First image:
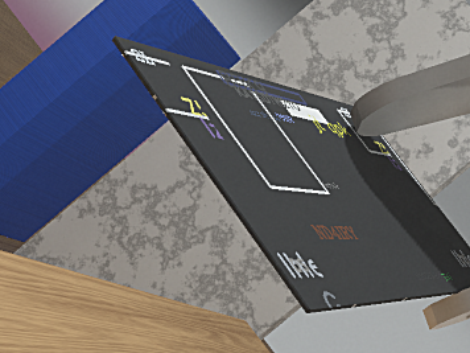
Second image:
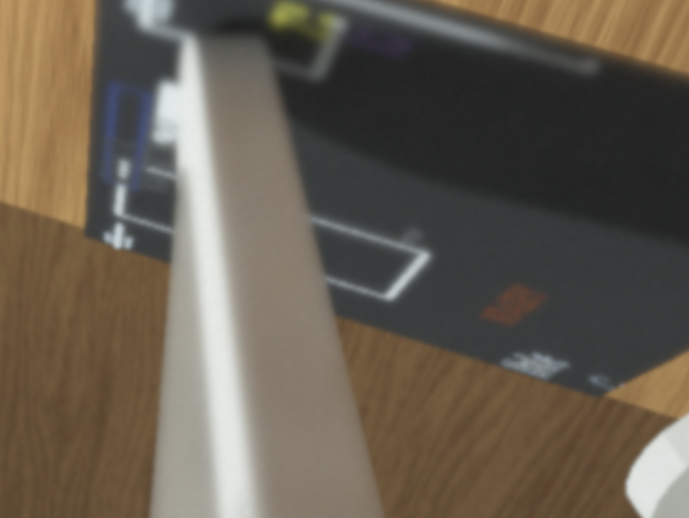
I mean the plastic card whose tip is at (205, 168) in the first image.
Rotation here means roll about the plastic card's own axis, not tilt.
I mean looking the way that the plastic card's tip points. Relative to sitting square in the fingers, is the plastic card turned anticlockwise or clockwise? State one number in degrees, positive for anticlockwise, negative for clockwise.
-18
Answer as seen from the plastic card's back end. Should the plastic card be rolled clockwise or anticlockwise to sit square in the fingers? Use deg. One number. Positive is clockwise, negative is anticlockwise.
-18
